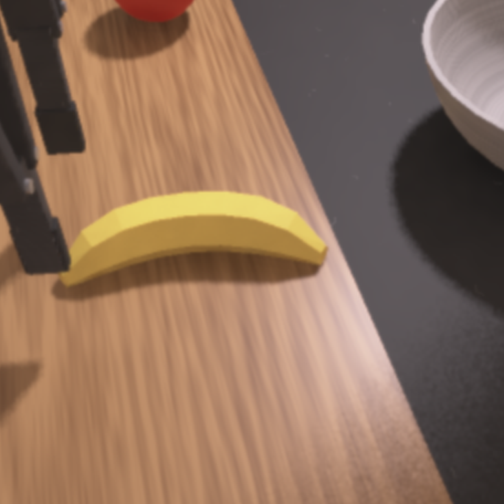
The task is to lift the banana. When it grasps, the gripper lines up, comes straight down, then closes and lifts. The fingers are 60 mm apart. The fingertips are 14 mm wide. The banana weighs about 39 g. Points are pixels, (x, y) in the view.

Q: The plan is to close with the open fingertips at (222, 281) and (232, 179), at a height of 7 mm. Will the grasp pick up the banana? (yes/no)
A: yes
